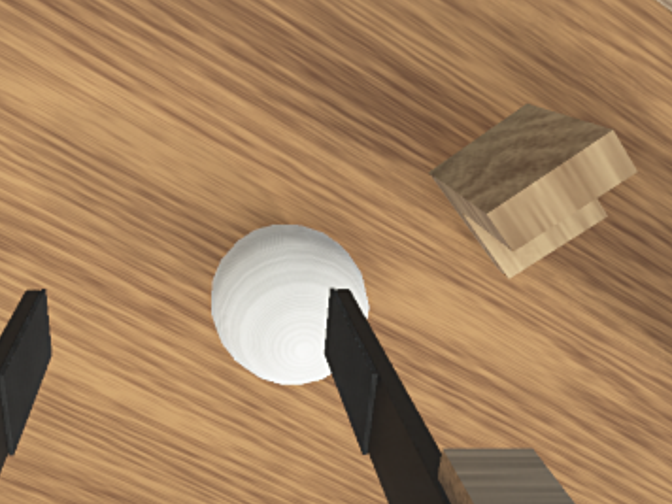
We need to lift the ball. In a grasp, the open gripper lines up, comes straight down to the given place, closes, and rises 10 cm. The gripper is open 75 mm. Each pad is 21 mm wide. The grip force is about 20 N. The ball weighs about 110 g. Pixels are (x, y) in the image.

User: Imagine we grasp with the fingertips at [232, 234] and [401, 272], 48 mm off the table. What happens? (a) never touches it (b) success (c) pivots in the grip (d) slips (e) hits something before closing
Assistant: d
